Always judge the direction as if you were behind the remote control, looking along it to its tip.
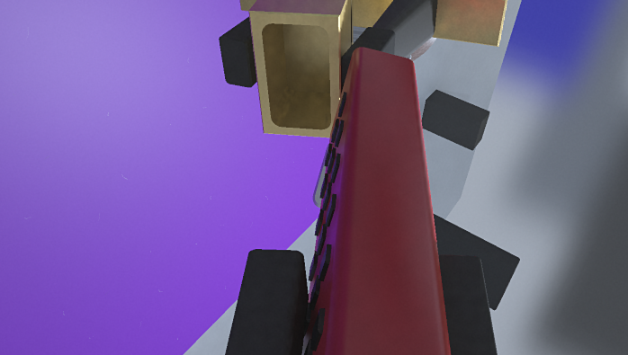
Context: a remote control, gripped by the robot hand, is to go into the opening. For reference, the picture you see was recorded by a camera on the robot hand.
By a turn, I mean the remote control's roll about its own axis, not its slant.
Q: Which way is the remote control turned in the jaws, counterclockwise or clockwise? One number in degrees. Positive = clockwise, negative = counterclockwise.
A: 14

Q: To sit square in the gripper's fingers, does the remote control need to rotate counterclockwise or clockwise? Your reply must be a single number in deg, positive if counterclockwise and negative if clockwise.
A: 14
